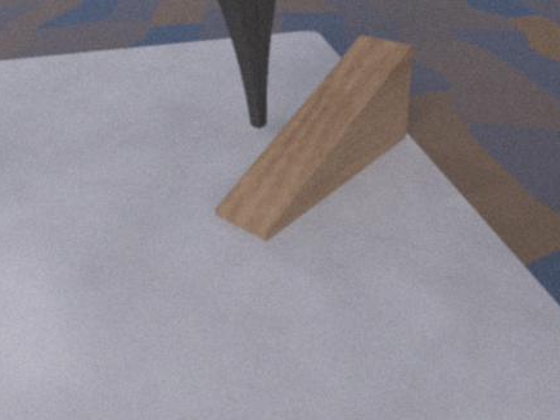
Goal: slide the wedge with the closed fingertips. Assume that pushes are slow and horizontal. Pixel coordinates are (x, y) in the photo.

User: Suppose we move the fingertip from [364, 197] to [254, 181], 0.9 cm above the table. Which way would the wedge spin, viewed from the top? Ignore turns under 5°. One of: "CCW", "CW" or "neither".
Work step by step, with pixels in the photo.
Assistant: In the photo, it goes mostly left.
The center of mass is at [340, 128]. Projected to the push's height, it's at [340, 139].
The push's line passes below the center of mass.
Pushing left, below the center of mass, turns it clockwise.
Answer: CW
